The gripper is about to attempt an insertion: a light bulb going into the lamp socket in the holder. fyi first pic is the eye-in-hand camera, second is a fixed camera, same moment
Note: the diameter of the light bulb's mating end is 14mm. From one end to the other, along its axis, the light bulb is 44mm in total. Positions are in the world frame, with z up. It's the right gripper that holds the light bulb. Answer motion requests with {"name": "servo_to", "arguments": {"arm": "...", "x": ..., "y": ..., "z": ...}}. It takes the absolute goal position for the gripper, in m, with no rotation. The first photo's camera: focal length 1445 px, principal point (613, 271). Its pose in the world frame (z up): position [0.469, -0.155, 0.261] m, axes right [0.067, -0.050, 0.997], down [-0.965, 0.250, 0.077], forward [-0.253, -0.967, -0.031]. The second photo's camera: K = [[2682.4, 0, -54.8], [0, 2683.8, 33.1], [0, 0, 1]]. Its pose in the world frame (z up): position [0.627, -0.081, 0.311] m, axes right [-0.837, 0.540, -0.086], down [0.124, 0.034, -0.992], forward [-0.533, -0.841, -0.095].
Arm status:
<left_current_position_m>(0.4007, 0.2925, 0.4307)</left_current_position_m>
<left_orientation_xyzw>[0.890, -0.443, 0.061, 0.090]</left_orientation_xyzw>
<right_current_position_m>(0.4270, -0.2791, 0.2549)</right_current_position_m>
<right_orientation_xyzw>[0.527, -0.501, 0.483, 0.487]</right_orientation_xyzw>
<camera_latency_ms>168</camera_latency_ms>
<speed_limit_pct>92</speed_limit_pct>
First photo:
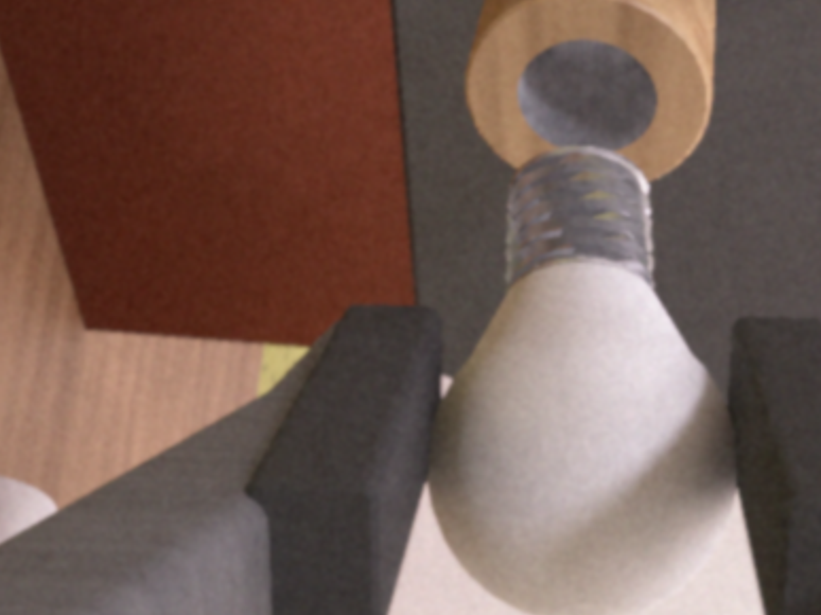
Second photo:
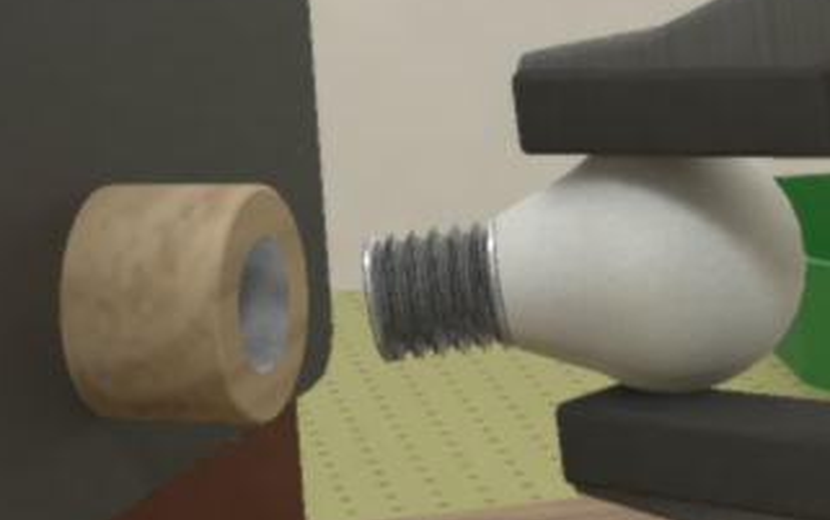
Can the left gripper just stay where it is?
{"name": "servo_to", "arguments": {"arm": "left", "x": 0.4007, "y": 0.2925, "z": 0.4307}}

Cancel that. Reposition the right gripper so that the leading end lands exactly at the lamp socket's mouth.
{"name": "servo_to", "arguments": {"arm": "right", "x": 0.4344, "y": -0.2885, "z": 0.2547}}
